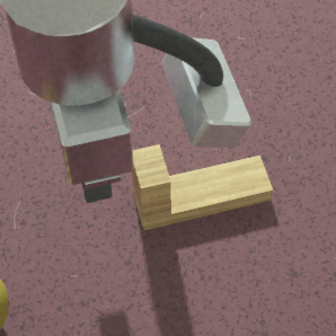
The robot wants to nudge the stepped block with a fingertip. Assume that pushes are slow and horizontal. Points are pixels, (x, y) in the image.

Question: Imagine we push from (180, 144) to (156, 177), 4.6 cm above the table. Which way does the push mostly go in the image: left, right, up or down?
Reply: down

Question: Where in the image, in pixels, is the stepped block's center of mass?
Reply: (183, 188)

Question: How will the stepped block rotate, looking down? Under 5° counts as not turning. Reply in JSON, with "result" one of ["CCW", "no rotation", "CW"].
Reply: {"result": "CCW"}
